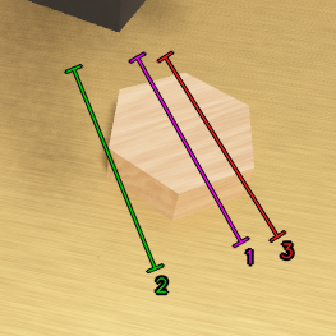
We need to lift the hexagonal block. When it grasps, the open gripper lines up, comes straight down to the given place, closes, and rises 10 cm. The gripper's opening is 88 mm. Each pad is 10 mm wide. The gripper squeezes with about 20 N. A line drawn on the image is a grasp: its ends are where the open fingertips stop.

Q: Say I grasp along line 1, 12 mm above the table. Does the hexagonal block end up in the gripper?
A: Yes.
